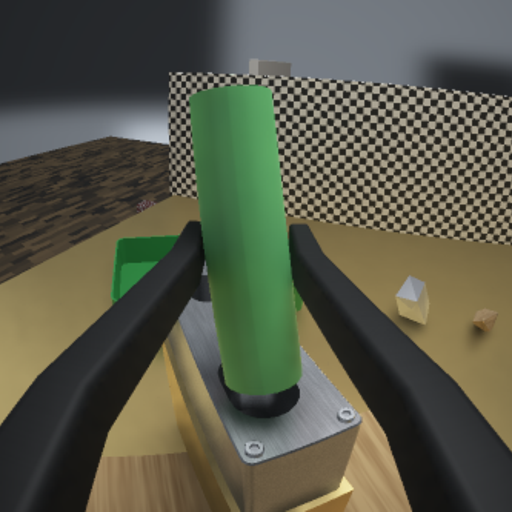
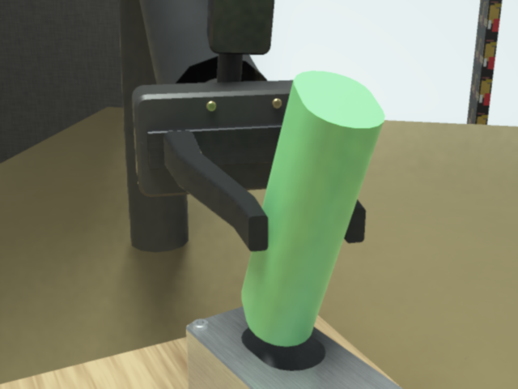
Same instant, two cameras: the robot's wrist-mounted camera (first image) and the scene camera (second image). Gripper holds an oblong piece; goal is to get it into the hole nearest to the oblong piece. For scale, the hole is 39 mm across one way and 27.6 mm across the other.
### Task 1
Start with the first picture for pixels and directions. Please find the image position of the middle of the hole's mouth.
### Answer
(257, 381)
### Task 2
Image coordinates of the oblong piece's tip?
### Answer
(263, 367)
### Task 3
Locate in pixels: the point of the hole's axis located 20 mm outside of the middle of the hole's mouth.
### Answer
(258, 346)
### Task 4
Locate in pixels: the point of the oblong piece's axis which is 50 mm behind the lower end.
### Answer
(245, 236)
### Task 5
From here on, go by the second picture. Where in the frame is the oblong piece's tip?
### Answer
(276, 309)
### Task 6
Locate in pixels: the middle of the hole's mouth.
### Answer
(282, 344)
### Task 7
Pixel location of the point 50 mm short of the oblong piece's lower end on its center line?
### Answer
(305, 212)
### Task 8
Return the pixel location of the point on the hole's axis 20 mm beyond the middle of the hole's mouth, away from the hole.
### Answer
(283, 300)
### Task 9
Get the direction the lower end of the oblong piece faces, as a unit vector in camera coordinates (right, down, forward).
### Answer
[-0.19, 0.81, 0.56]
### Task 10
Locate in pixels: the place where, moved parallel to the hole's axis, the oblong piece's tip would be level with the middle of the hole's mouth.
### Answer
(276, 338)
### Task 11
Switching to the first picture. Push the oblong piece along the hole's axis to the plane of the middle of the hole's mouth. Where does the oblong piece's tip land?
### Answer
(262, 390)
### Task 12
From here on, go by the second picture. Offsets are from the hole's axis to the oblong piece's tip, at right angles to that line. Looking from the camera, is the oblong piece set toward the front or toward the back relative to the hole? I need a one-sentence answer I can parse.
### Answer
It is set toward the back.
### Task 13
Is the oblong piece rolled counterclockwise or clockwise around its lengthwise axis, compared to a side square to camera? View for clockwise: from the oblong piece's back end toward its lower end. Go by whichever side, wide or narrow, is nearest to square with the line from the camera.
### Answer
counterclockwise
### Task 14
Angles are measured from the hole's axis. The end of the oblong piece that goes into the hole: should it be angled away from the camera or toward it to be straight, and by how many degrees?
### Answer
Toward the camera, 15°
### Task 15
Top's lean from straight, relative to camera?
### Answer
15° toward the camera.
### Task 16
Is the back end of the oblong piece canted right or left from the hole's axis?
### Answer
right
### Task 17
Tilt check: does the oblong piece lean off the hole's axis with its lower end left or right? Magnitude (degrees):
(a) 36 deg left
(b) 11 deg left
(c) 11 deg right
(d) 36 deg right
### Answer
b
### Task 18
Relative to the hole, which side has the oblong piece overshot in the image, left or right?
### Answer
Left
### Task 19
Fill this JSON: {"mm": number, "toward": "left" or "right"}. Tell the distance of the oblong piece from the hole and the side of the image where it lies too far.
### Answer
{"mm": 3, "toward": "left"}
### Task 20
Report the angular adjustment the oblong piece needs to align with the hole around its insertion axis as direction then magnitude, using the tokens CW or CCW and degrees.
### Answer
CCW 22
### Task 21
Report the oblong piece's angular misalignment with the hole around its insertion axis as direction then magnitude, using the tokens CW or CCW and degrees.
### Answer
CW 22
